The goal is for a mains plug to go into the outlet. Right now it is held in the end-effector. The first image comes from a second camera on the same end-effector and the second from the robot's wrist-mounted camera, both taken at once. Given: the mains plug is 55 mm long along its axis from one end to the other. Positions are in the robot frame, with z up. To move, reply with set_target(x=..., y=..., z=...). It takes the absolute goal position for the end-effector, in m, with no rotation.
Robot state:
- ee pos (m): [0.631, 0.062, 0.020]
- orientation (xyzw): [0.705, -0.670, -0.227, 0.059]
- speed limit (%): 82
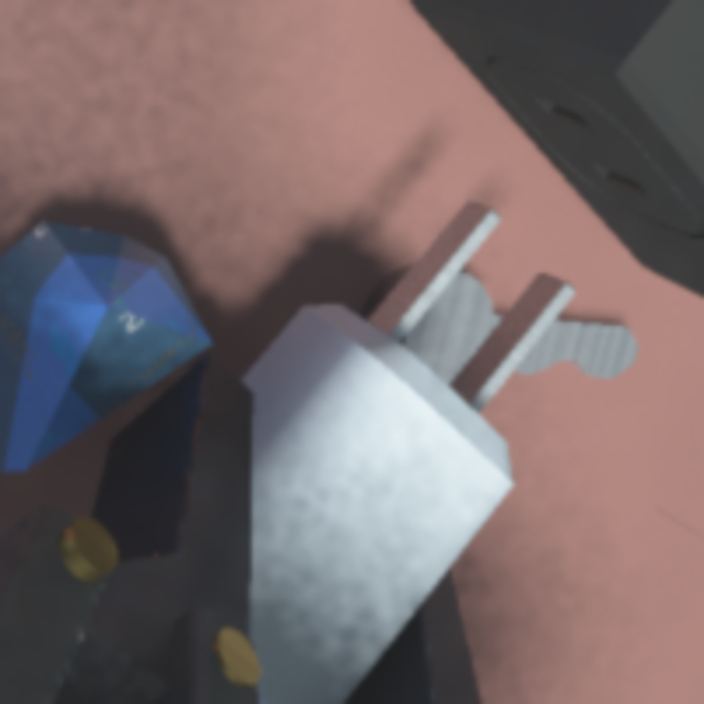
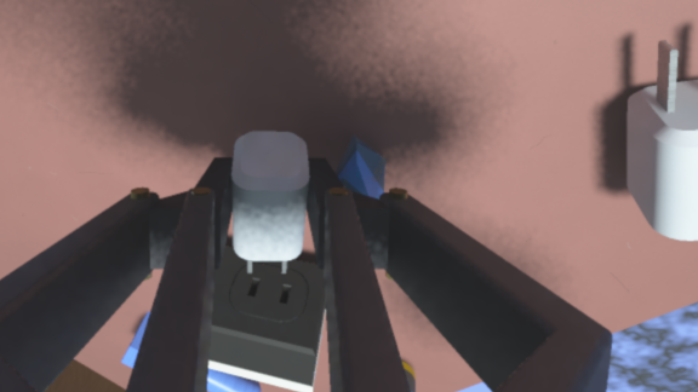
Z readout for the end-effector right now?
0.020
